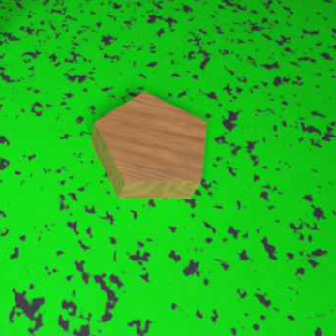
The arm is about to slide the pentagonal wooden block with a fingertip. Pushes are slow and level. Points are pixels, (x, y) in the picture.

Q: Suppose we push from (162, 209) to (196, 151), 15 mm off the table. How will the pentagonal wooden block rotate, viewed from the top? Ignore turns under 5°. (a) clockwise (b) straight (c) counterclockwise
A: c

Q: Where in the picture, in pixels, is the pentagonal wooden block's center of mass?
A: (149, 147)
